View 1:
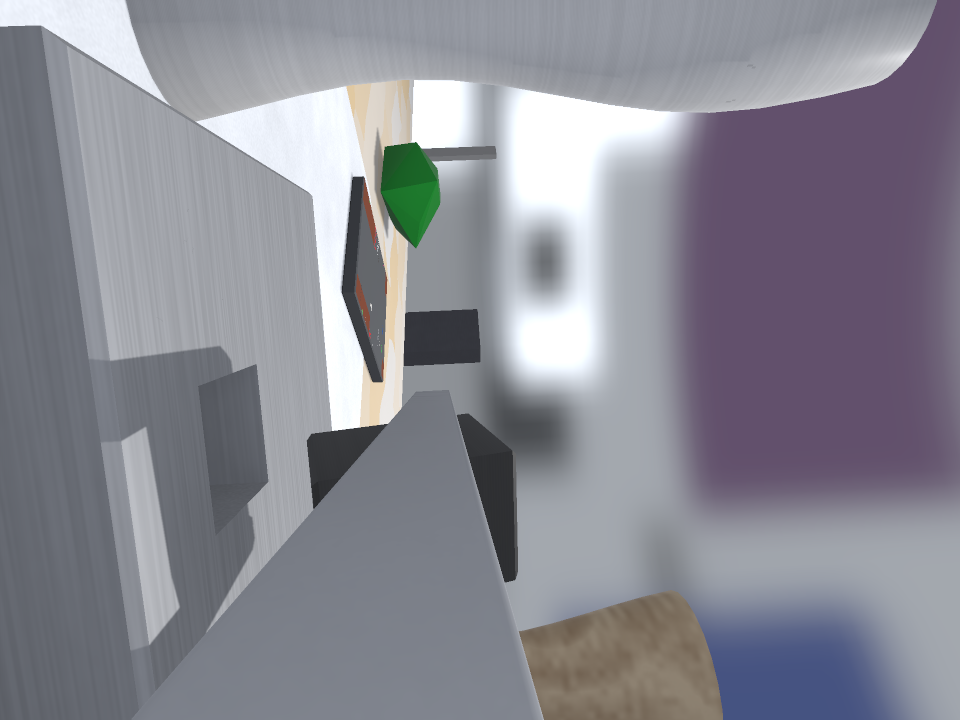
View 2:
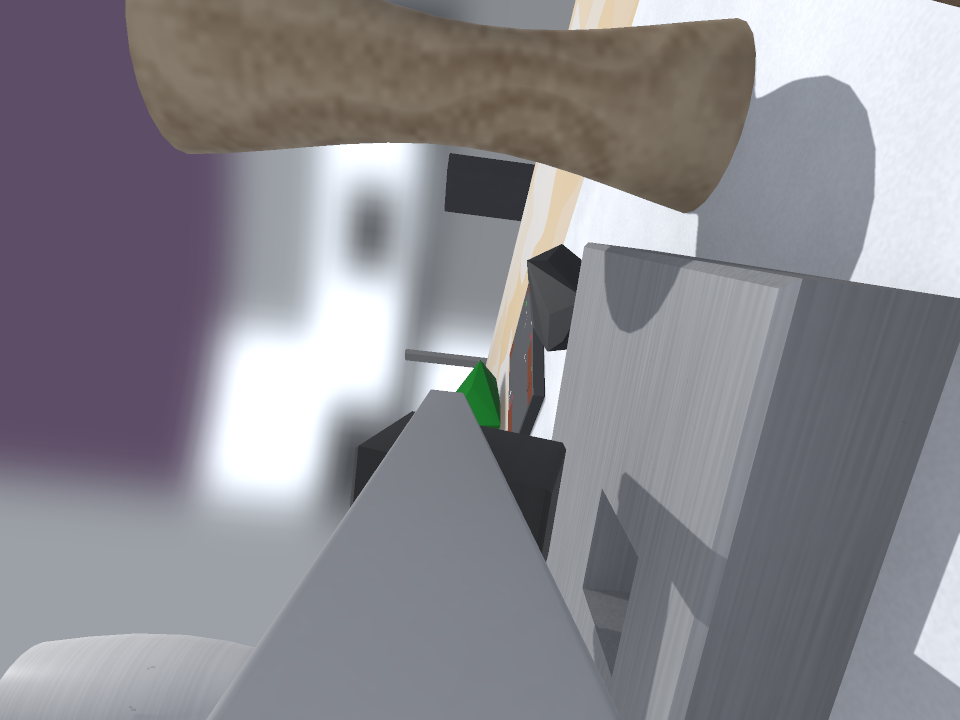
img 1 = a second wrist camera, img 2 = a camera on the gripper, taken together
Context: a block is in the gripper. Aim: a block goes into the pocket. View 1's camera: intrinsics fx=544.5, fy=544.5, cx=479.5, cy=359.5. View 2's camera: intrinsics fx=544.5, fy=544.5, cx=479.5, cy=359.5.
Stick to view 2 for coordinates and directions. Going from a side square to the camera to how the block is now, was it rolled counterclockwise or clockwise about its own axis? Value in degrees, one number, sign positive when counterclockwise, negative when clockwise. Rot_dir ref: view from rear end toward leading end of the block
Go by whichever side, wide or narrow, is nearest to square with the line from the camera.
-26
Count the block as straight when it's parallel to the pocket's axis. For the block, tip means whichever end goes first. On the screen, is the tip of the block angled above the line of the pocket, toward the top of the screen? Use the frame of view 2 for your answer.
No
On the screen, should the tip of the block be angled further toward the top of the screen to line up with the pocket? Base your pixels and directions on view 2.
Yes
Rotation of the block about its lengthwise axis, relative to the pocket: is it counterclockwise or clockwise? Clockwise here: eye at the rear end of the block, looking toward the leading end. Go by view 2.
counterclockwise
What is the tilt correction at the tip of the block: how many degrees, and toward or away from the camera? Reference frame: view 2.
15° away from the camera
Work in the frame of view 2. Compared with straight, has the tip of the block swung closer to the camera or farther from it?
closer
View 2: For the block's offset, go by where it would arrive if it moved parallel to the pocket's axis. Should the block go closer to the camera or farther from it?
Farther
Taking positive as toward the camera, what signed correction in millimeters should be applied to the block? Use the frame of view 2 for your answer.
-11.4 mm
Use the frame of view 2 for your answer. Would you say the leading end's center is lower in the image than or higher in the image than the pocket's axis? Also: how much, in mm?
higher, 6.5 mm
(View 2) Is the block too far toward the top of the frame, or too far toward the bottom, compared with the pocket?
Too far toward the top
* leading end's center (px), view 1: x=314, y=521
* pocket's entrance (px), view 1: x=238, y=440
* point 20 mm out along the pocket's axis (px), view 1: x=363, y=434
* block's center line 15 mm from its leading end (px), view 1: x=411, y=503
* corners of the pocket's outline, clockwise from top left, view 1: x=198, y=386, x=256, y=363, x=268, y=481, x=215, y=535
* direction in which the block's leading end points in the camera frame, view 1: [-0.94, 0.09, -0.32]
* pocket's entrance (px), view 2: x=606, y=574
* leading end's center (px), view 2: x=550, y=527
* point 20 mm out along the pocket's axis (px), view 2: x=492, y=564
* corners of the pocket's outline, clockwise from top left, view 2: x=602, y=488, x=638, y=557, x=611, y=677, x=582, y=587
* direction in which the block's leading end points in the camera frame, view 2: [0.96, 0.17, -0.22]
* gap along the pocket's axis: 12.7 mm
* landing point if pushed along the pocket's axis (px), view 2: x=629, y=535
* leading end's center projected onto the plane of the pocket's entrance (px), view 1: x=230, y=525
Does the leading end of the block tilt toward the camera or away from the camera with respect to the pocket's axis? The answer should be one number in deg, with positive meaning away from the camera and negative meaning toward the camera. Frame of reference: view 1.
-16
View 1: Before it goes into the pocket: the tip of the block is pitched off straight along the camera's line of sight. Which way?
Toward the lens
